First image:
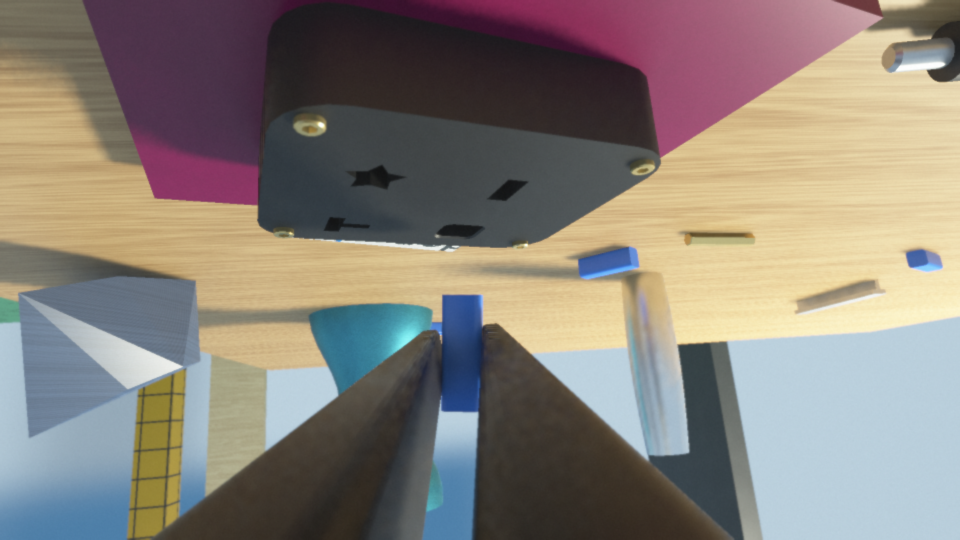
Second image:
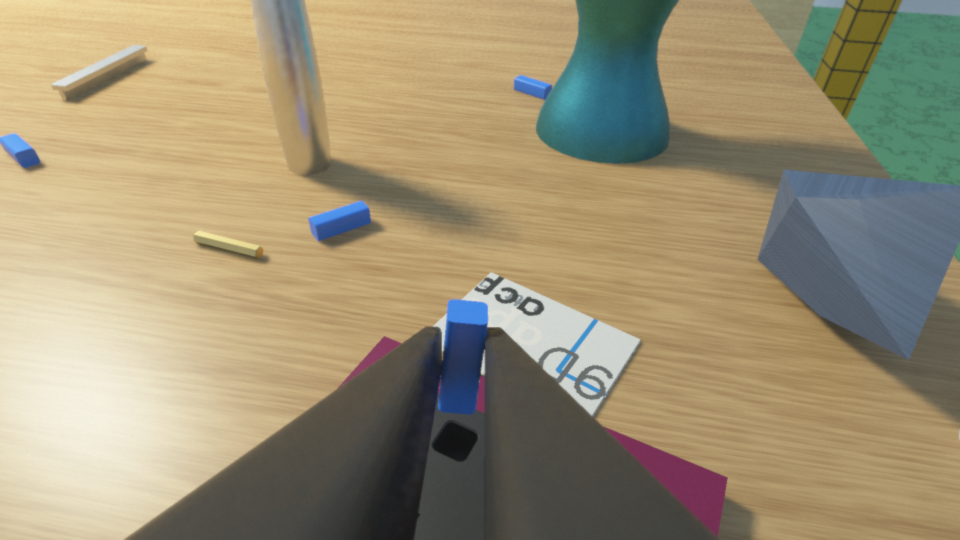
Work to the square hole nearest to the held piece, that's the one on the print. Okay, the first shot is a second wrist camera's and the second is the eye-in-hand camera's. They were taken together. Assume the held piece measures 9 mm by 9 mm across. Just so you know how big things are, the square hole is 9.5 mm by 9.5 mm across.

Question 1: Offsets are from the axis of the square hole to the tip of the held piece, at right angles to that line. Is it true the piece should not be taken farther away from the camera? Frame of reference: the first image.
Yes

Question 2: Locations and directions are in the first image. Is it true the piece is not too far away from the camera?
No

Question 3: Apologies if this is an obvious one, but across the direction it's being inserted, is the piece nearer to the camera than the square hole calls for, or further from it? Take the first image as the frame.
further

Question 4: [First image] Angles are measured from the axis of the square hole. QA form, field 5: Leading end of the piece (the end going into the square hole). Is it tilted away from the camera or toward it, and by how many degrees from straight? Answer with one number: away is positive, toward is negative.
-10°

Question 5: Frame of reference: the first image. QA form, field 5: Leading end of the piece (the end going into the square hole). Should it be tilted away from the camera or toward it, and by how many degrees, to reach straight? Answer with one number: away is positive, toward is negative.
10°

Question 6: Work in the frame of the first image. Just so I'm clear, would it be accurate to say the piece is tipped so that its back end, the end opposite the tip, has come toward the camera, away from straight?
No

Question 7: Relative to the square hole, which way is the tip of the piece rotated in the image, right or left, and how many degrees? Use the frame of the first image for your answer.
Right, 4 degrees

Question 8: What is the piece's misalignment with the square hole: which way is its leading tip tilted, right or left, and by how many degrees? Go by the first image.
Right, 4 degrees

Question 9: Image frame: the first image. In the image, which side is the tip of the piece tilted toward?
Right
